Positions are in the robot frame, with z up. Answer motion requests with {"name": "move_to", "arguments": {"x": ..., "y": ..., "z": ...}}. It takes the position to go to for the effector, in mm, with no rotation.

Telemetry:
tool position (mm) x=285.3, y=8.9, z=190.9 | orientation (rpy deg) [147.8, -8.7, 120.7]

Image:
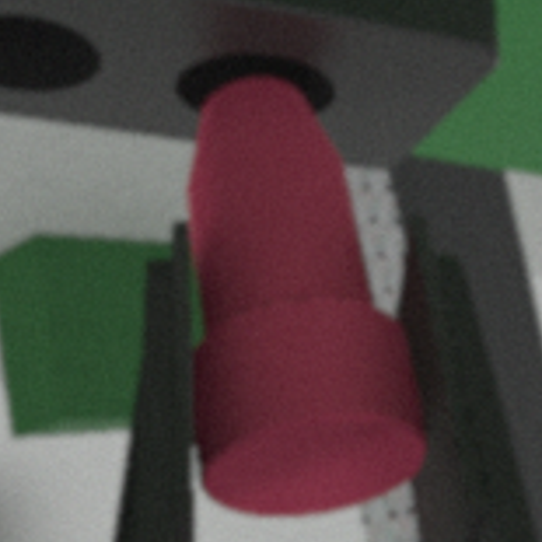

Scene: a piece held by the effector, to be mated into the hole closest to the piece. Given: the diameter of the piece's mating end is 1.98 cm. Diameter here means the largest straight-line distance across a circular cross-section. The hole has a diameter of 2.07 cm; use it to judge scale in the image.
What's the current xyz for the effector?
x=285.3, y=8.9, z=190.9

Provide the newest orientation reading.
[147.8, -8.7, 120.7]

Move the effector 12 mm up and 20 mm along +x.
{"name": "move_to", "arguments": {"x": 305.3, "y": 8.9, "z": 202.9}}
